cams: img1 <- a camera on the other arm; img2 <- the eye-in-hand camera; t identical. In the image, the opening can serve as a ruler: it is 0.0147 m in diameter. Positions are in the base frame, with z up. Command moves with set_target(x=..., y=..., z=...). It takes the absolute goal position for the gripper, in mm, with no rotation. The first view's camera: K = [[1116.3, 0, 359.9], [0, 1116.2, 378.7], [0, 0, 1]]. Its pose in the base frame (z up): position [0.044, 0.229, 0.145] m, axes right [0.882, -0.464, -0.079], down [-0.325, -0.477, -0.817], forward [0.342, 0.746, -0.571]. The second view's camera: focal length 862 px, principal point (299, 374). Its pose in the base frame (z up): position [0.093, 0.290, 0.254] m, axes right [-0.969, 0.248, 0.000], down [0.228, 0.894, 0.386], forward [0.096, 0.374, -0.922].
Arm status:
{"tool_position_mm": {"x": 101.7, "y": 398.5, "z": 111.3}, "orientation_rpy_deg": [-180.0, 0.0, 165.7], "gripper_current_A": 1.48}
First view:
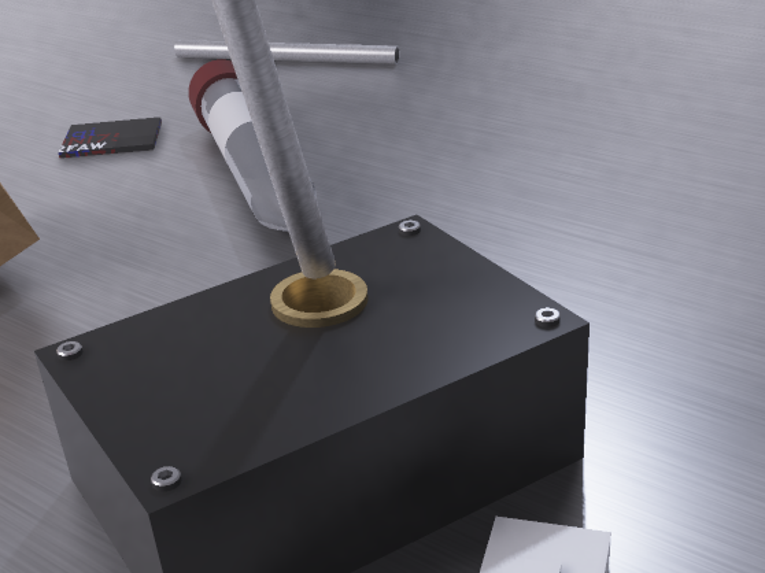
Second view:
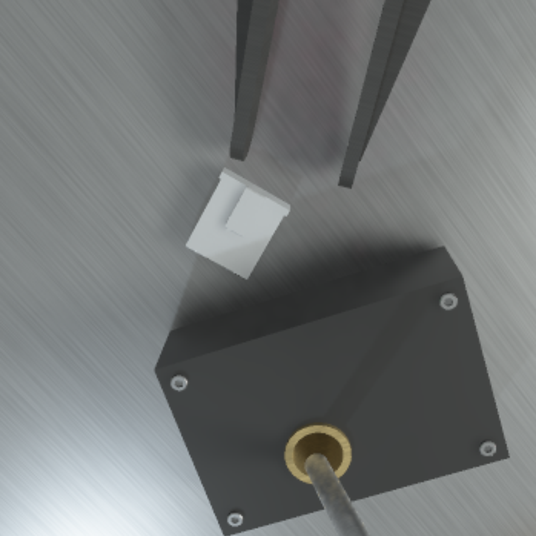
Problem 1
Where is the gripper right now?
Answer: {"x": 101.7, "y": 398.5, "z": 111.3}
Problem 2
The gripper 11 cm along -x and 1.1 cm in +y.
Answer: set_target(x=-8.3, y=409.5, z=111.3)
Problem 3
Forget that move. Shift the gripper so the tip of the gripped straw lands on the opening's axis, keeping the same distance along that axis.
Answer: set_target(x=101.1, y=398.6, z=111.3)
